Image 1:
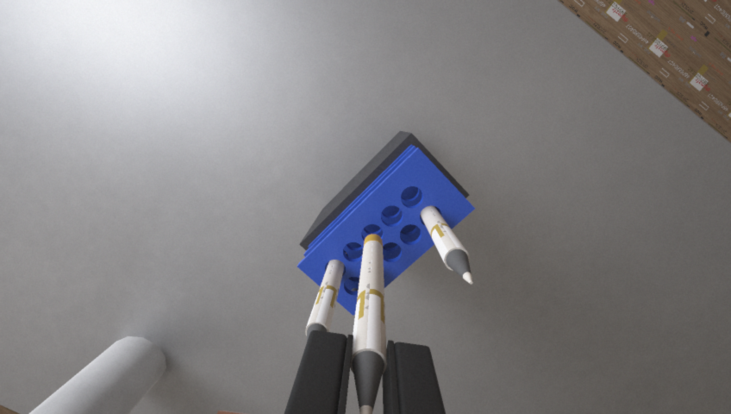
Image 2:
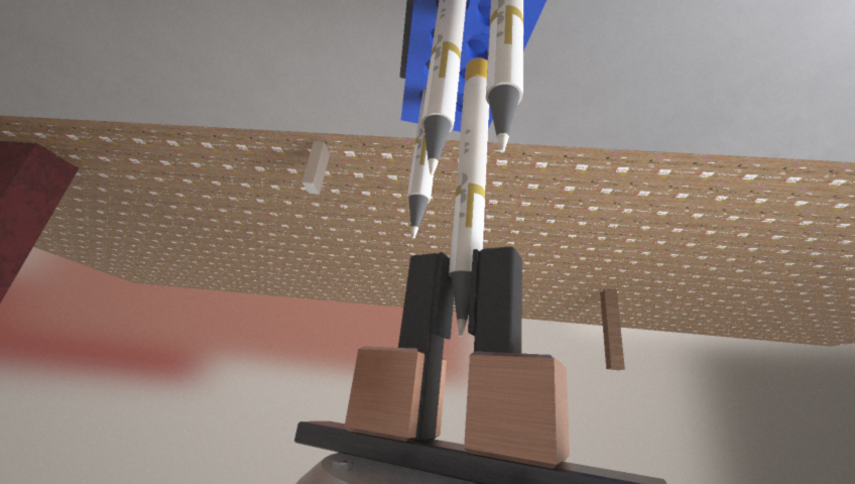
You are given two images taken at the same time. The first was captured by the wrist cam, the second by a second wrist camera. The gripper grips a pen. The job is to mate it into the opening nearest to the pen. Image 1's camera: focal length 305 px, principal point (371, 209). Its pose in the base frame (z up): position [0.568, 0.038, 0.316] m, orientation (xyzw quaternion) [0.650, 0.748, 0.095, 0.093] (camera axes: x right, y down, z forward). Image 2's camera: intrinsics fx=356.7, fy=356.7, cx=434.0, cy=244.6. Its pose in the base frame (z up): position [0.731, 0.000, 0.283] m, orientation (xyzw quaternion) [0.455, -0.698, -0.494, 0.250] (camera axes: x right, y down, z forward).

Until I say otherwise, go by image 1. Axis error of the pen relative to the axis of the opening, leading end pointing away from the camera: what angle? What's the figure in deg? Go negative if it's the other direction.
0
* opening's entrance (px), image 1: (372, 234)
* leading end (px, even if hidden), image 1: (373, 241)
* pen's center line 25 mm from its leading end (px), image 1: (372, 260)
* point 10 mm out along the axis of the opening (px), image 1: (372, 240)
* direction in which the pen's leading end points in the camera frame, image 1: [0.02, -0.26, 0.97]
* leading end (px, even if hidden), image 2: (478, 66)
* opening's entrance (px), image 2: (481, 47)
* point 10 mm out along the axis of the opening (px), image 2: (480, 64)
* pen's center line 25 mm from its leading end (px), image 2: (475, 112)
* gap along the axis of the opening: 11.5 mm
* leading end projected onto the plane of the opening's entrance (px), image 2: (479, 47)
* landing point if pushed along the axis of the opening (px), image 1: (373, 235)
